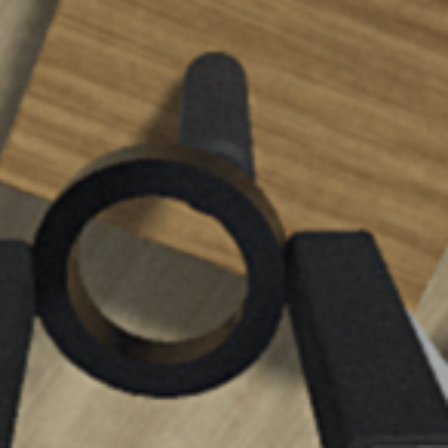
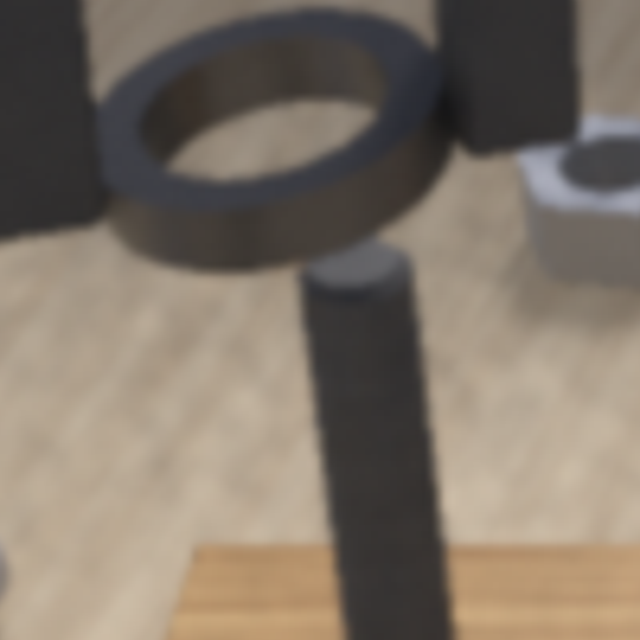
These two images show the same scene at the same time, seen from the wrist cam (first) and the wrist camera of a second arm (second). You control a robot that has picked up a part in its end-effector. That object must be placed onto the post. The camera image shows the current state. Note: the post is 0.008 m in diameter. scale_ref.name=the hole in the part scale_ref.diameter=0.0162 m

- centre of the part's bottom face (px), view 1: (164, 261)
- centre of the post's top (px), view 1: (215, 181)
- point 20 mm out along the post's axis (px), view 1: (215, 251)
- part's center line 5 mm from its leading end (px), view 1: (157, 281)
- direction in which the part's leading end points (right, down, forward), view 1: [0.11, -0.35, 0.93]
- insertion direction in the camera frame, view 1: [0.00, -0.34, 0.94]
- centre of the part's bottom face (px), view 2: (280, 172)
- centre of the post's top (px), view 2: (353, 261)
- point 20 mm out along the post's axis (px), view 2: (321, 0)
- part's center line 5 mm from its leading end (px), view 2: (263, 108)
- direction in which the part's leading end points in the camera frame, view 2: [0.13, 0.84, 0.52]
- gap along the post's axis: 10.6 mm
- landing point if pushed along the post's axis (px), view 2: (298, 309)
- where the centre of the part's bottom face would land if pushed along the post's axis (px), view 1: (168, 224)
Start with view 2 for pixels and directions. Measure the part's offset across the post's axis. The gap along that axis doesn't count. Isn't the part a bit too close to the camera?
Yes
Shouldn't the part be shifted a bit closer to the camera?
No
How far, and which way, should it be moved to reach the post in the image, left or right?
4.0 mm right
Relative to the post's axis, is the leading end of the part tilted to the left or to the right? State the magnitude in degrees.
right, 6°
